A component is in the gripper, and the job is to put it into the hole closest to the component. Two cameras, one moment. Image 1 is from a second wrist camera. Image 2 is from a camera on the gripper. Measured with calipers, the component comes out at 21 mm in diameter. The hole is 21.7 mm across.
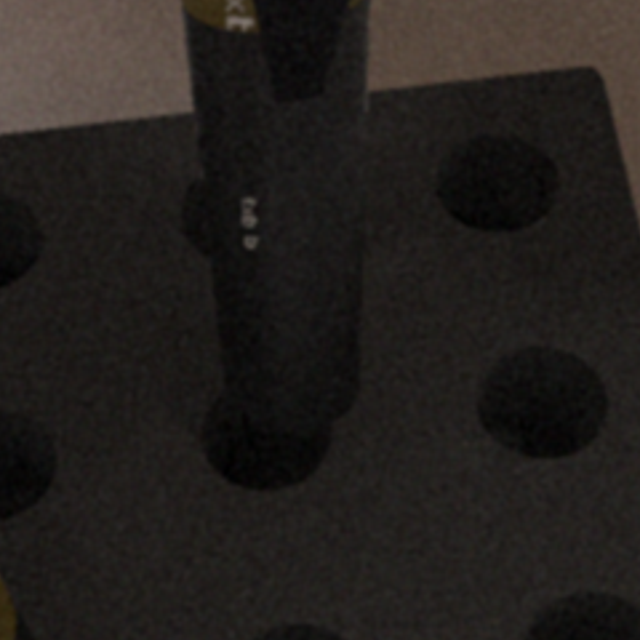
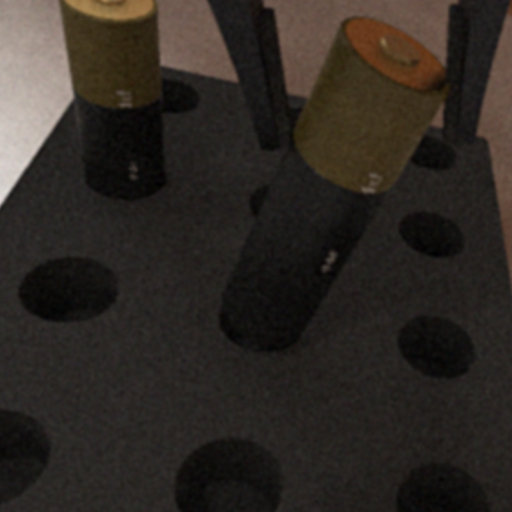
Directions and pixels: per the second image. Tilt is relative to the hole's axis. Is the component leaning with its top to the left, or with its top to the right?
Top to the right
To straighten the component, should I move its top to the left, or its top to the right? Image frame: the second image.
Top to the left
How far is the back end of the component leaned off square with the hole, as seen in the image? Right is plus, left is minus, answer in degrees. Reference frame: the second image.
13.7°
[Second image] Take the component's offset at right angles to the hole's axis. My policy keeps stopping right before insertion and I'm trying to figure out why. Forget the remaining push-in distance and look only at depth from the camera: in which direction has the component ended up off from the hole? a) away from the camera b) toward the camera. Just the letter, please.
b
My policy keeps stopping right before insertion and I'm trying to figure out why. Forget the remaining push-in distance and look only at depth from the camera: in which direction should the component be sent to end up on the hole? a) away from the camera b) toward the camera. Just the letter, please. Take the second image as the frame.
a
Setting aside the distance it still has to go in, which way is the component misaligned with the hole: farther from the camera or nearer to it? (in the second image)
Nearer
